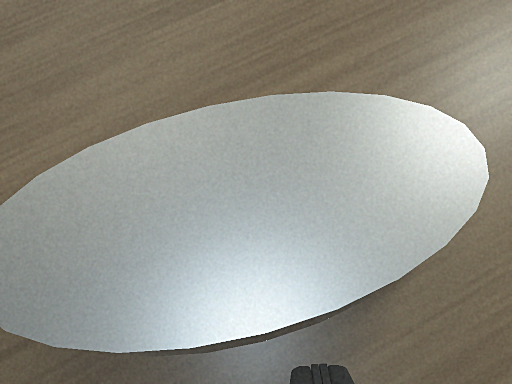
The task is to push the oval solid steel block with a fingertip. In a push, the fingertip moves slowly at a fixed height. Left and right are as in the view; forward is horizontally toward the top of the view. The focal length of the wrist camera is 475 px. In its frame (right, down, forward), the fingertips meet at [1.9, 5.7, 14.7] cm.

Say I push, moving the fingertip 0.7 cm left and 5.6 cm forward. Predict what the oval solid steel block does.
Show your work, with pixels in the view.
The push goes from [318, 375] to [289, 205].
In the view, it goes mostly up.
The center of mass is at [238, 228]. Projected to the push's height, it's at [239, 232].
The push's line passes right of the center of mass.
Pushing up, right of the center of mass, turns it counterclockwise.
Answer: It slides, and turns counterclockwise by about 25° (seen from above).

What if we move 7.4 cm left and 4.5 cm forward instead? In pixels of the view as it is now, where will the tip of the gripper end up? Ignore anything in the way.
[97, 236]
